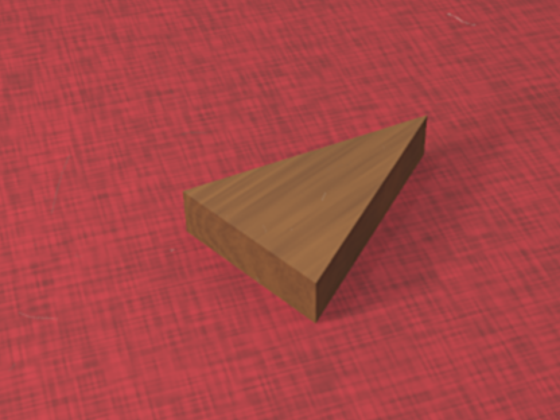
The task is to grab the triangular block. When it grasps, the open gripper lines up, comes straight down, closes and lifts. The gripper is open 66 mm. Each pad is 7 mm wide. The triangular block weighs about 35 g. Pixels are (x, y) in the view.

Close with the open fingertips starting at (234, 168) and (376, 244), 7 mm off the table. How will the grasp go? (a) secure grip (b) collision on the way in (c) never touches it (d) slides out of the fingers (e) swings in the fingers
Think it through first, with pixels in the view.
Way in: clear.
The fingers overlap it by 12 mm from their tips.
Width at the pads: 43 mm
Once gripped, the pads press on it about 20° from head-on.
Weight: about 35 g
Center of mass: (312, 212), 3 mm horizontally from the middle of where it's gripped
The pads can hold that.
Answer: a
